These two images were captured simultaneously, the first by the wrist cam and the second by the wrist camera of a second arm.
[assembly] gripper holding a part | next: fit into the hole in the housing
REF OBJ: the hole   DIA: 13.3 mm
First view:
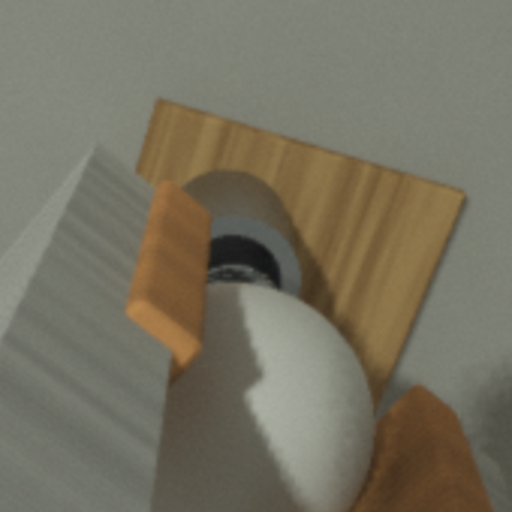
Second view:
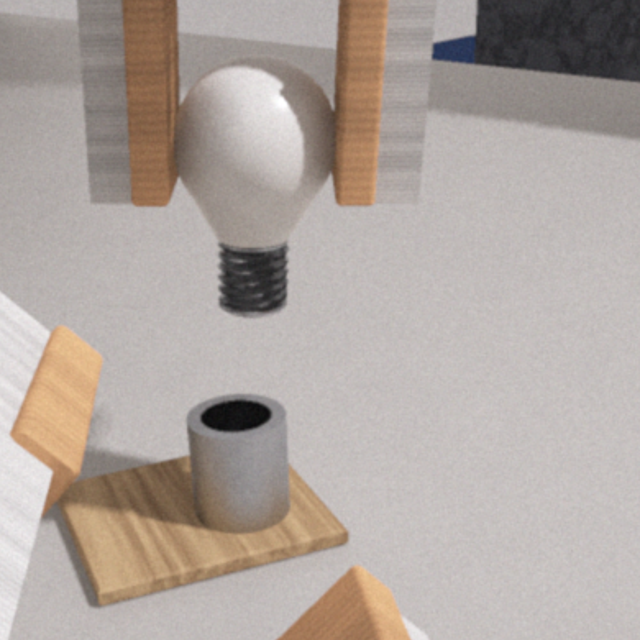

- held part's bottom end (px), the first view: (232, 312)
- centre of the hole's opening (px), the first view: (231, 281)
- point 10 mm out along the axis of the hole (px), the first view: (234, 313)
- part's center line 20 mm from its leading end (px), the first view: (231, 391)
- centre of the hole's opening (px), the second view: (235, 415)
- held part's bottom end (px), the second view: (252, 305)
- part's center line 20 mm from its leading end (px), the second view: (253, 187)
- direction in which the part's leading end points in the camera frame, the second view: [0.03, 0.87, 0.49]
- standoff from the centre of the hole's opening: 23 mm
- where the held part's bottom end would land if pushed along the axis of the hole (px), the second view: (259, 424)
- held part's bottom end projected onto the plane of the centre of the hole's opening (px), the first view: (225, 239)
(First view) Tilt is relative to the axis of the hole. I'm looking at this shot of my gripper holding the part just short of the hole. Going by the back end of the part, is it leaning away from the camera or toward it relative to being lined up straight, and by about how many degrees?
Toward the camera, 2.7°
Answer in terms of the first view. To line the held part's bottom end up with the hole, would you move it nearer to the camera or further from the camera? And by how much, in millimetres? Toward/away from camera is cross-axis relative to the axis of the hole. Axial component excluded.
6 mm further
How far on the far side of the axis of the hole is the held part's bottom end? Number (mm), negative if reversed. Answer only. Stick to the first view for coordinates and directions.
-6
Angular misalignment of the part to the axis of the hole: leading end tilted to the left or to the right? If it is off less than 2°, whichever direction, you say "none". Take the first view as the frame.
right
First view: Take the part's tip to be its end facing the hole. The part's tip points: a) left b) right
b
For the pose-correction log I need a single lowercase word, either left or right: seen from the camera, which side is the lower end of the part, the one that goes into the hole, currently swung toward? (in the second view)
left
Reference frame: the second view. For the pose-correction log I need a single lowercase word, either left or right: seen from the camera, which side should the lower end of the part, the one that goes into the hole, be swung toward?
right
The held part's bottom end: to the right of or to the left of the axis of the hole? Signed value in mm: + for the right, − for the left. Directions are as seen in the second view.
4
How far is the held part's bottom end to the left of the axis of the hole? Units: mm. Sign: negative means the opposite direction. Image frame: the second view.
-4
